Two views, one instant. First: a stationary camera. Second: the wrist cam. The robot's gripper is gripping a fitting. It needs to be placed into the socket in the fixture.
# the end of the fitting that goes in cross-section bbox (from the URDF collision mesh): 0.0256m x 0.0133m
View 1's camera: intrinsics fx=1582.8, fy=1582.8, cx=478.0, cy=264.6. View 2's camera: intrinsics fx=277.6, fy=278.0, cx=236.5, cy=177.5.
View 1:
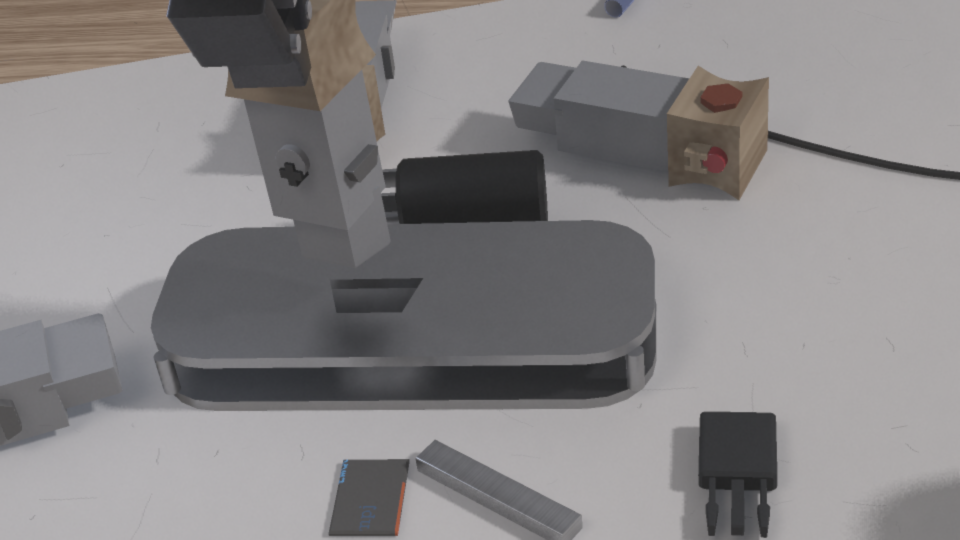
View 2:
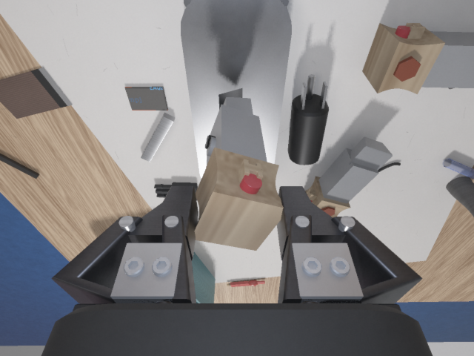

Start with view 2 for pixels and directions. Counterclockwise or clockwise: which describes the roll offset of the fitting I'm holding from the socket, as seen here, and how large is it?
Clockwise, 21.1°.
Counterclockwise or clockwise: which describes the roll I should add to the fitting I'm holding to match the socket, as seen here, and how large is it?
Counterclockwise, 21.1°.
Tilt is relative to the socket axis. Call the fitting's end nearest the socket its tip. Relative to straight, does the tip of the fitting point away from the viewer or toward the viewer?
away
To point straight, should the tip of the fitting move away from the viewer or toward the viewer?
toward
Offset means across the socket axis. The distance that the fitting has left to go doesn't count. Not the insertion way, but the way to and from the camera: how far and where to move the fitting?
7.0 mm farther from the camera
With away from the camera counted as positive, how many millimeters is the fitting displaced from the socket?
-7.0 mm
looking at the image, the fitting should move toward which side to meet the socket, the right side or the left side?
the left side
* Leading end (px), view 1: [340, 250]
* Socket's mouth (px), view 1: [372, 295]
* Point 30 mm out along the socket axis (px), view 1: [357, 213]
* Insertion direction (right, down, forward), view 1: [0.10, 0.77, 0.63]
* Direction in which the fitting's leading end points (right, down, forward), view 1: [0.13, 0.79, 0.59]
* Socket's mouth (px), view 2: [230, 107]
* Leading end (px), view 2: [231, 112]
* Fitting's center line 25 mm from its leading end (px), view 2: [233, 137]
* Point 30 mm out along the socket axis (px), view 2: [229, 136]
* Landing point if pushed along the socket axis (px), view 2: [232, 98]
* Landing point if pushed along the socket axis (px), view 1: [349, 293]
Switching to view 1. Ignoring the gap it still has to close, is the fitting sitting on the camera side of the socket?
No
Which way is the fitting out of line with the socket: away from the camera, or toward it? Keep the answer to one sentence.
It is out of line away from the camera.
